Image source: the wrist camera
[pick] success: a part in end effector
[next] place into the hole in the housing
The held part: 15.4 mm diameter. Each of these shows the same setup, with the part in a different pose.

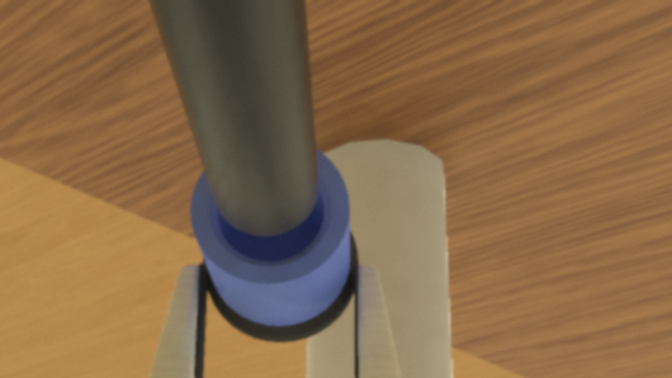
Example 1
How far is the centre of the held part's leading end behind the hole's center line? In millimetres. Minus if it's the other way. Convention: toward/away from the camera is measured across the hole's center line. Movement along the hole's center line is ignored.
0.0
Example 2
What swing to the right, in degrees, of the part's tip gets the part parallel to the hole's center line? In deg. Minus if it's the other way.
0
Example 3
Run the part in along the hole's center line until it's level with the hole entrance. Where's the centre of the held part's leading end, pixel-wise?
(270, 208)

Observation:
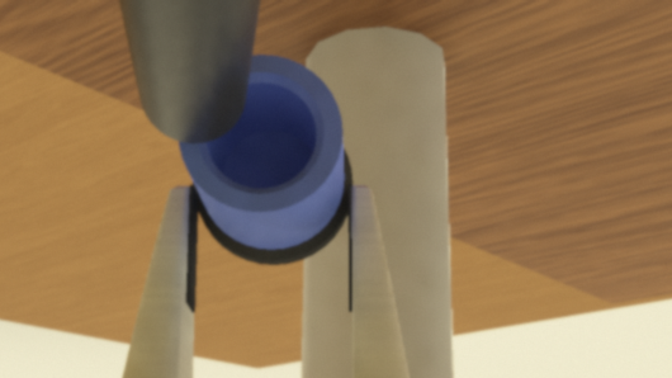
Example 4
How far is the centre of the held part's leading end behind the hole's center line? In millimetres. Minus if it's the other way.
8.1
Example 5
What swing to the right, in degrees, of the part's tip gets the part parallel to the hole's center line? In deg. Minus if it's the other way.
6
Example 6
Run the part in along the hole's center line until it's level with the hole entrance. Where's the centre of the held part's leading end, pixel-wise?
(195, 97)

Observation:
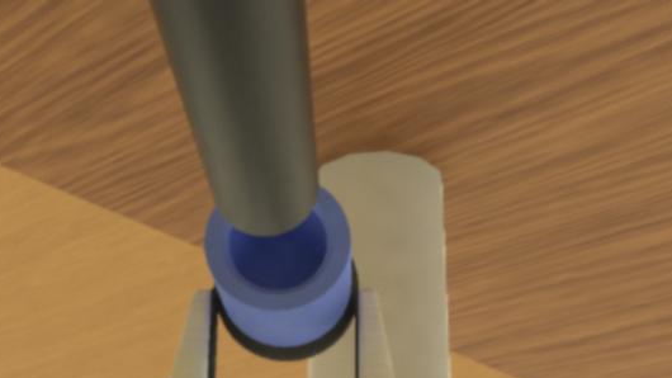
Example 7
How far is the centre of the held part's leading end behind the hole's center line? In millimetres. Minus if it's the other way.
0.0
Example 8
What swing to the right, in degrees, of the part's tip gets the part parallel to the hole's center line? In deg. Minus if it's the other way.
0
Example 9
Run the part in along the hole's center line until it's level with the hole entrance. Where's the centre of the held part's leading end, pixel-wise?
(276, 240)

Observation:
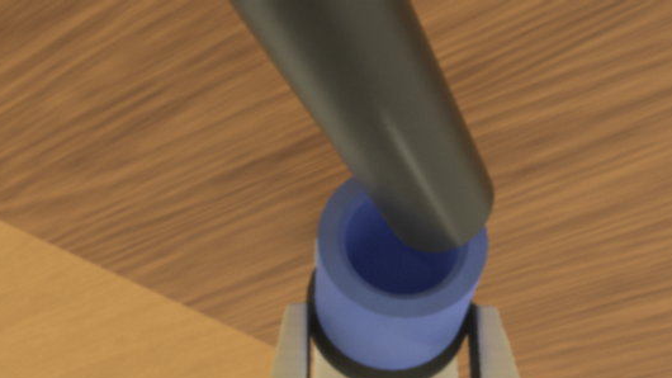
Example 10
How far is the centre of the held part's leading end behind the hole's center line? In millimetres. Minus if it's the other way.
5.1
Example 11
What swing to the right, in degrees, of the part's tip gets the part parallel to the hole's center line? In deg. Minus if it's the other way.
-21
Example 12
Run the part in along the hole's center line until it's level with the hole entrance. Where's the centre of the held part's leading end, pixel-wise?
(436, 212)

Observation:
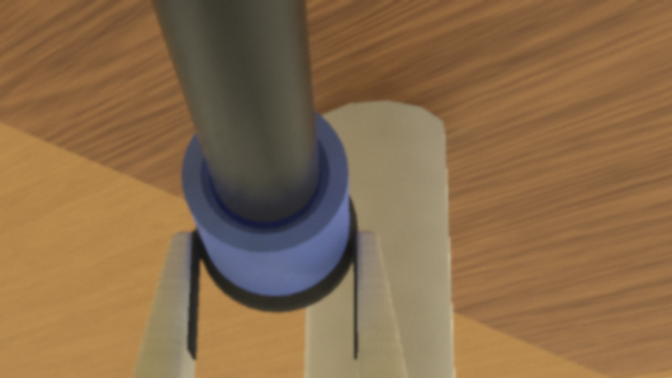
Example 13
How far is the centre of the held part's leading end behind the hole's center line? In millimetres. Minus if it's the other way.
0.2
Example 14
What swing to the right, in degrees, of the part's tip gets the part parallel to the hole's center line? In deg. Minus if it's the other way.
0
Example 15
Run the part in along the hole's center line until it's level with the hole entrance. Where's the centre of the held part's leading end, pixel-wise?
(266, 171)
